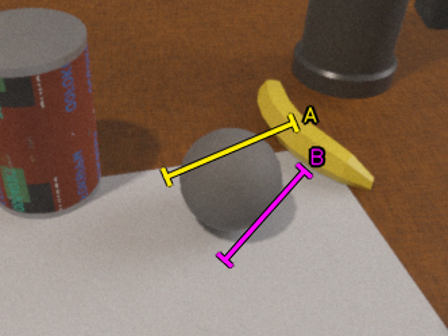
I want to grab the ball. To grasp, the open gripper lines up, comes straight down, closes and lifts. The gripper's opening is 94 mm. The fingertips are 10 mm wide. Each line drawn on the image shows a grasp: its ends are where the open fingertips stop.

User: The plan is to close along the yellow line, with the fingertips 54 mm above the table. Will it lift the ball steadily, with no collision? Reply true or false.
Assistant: false
